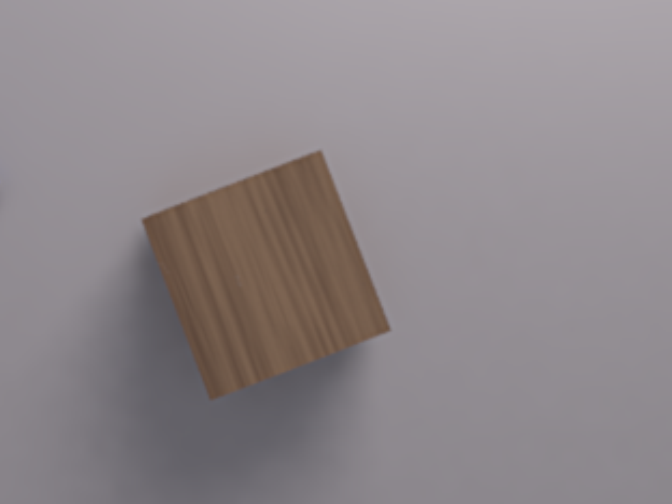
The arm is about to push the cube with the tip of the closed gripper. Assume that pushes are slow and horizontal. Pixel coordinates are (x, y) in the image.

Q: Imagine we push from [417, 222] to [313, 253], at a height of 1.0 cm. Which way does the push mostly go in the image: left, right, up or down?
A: left

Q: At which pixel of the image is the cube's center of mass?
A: [264, 269]

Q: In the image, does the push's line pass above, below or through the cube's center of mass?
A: Through it

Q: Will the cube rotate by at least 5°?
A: No
